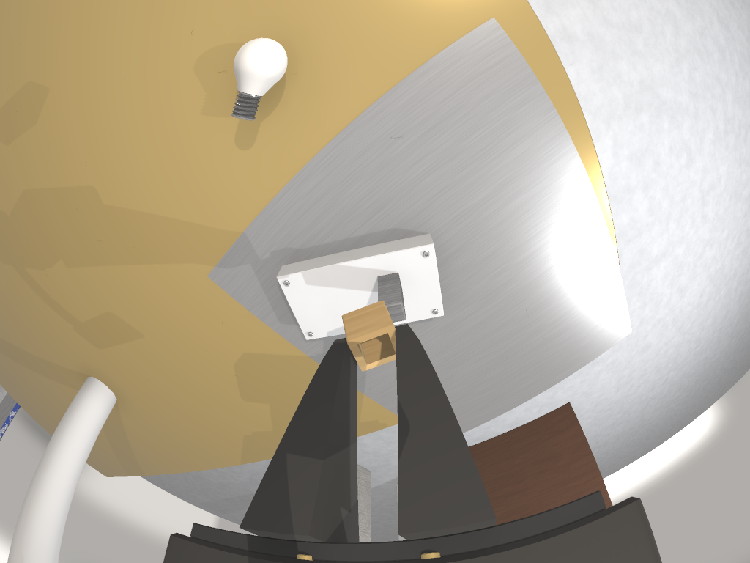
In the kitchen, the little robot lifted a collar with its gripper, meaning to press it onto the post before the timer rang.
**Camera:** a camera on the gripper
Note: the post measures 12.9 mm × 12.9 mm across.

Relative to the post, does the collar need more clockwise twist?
Yes.
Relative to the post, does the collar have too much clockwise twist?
No.
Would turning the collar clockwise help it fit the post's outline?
Yes.
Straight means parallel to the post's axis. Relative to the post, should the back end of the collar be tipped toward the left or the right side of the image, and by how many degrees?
Toward the left side, 12.0 degrees
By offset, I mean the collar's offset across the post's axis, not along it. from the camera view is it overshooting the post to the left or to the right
to the left
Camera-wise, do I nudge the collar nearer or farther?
farther
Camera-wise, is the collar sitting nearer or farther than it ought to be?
nearer
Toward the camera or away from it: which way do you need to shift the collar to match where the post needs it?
Away
